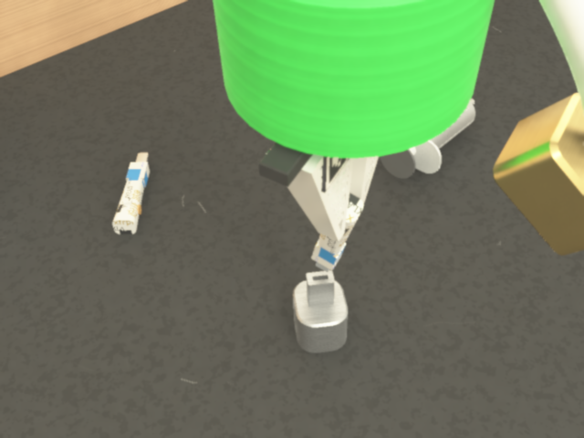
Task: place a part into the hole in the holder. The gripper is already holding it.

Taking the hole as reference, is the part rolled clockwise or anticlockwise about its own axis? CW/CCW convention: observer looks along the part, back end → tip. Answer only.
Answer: clockwise
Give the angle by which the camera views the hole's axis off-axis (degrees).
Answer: 42
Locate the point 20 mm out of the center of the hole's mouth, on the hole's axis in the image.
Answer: [320, 249]
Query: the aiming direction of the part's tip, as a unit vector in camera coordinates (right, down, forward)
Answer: [-0.08, 0.40, 0.91]
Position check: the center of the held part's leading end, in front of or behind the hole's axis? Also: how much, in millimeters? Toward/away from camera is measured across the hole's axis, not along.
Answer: 3.4 mm behind
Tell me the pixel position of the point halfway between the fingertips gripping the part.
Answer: [341, 217]
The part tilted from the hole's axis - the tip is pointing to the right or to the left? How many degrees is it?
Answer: 7° left
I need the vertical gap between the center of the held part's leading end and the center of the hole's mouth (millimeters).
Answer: 3.8
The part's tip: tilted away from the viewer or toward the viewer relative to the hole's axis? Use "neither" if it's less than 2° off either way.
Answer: away
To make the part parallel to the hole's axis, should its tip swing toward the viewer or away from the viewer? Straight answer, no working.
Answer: toward
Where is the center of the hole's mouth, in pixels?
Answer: [320, 277]
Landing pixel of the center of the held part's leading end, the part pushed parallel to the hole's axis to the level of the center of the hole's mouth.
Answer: [322, 272]
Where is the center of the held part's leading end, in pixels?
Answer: [322, 267]
